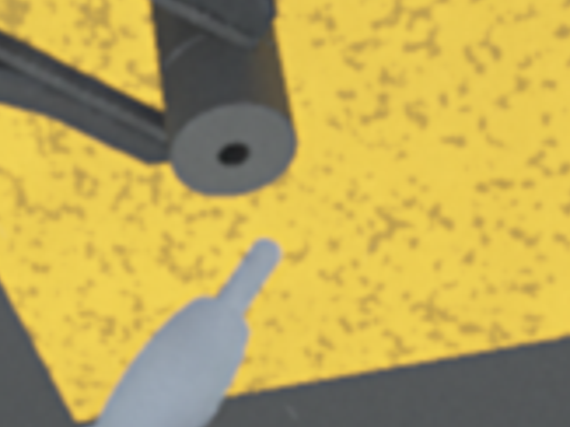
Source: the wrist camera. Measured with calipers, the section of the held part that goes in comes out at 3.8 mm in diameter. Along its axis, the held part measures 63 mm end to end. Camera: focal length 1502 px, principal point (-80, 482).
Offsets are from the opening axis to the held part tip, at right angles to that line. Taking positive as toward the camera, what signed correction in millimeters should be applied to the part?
-7.5 mm

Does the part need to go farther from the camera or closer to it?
Farther from the camera, by 7.5 mm.

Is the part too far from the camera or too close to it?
Too close to the camera, by 7.5 mm.

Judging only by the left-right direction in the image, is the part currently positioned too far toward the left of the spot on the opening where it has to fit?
No

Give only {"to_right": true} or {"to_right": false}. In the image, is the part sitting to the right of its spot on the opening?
{"to_right": true}

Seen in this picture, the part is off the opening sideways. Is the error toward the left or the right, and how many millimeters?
Toward the right, 2.2 mm

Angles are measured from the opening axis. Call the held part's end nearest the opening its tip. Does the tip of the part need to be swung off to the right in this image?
No.

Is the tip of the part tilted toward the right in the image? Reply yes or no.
yes

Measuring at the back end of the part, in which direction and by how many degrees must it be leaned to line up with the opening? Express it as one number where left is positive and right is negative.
-32.3°
